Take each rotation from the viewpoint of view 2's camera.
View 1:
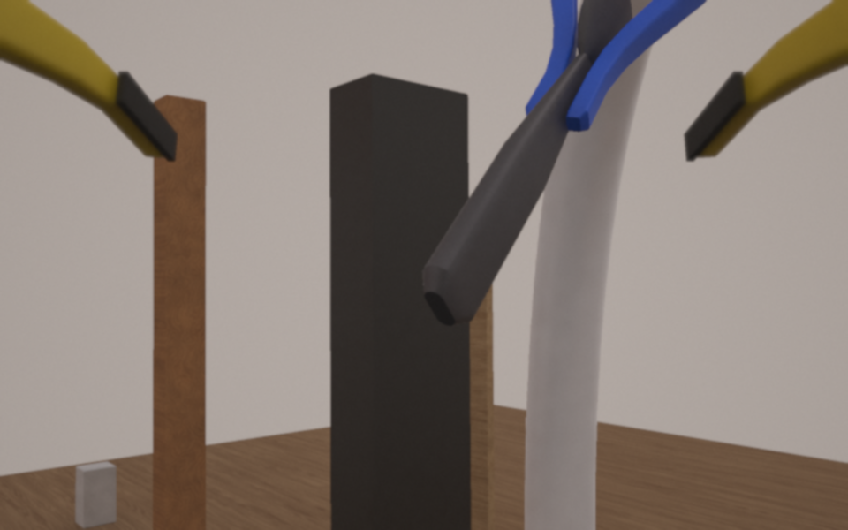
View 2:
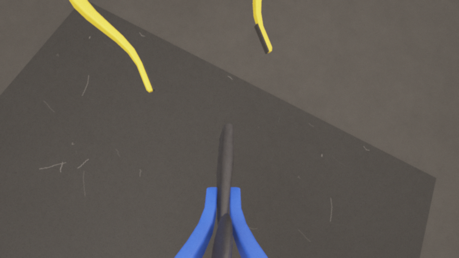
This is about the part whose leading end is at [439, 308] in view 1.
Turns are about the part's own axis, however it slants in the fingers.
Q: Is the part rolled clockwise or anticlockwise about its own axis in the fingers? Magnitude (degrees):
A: 15 degrees clockwise
